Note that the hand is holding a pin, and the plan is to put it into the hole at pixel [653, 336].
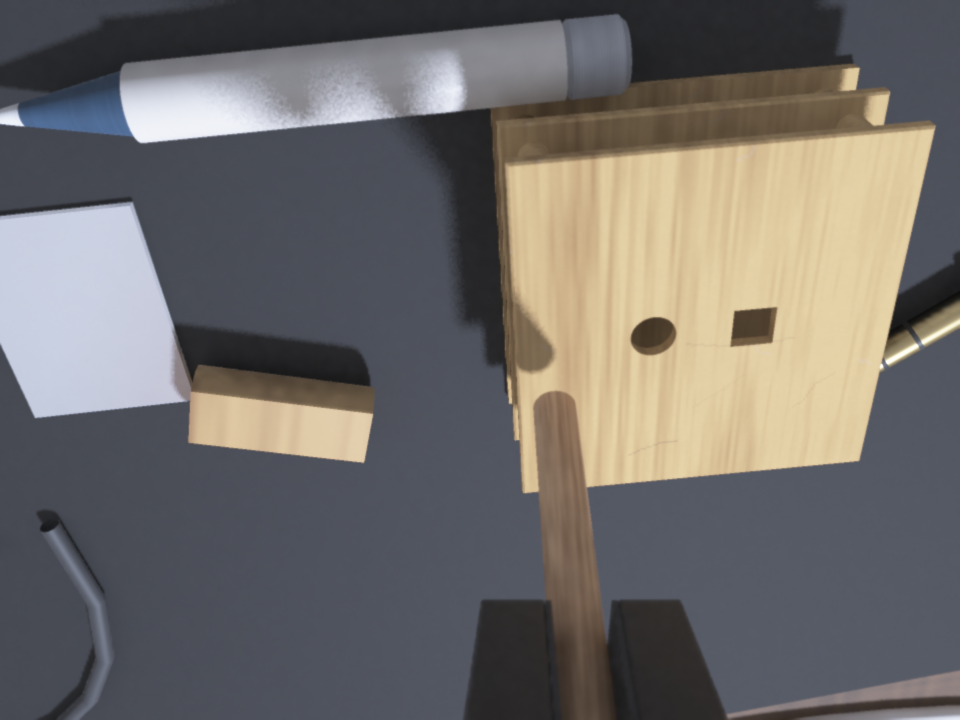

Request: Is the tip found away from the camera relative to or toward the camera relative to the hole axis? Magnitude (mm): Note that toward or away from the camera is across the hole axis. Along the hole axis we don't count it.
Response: Away, 2 mm
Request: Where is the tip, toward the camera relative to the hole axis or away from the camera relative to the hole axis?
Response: Away
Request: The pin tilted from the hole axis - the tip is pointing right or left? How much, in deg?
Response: Right, 4°
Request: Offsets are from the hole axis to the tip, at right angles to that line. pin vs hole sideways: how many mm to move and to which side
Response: 18 mm, right
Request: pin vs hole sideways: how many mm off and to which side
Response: 18 mm, left
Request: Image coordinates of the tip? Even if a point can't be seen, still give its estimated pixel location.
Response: (554, 407)
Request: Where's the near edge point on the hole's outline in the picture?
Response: (648, 318)
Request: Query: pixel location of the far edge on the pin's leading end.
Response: (560, 423)
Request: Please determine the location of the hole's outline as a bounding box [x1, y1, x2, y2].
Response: [630, 316, 676, 355]
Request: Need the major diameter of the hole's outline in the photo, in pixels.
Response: 47 px
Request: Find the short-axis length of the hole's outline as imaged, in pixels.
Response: 37 px
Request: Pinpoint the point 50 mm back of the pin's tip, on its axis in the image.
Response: (581, 681)
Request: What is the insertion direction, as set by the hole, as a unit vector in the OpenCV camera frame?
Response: [-0.07, -0.57, 0.82]
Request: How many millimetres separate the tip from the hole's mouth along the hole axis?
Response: 7 mm
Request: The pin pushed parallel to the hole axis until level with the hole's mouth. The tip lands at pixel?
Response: (548, 380)
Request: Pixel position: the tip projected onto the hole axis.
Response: (664, 363)
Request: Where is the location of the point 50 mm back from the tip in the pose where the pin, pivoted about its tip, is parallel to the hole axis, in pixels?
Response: (613, 677)
